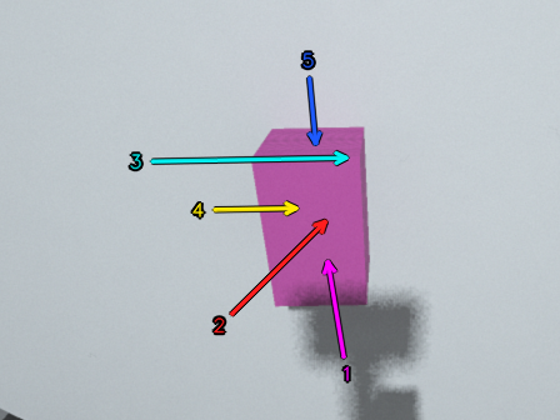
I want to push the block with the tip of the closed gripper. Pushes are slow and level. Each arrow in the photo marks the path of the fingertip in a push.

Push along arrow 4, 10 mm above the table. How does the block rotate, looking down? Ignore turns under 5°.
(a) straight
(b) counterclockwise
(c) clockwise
a
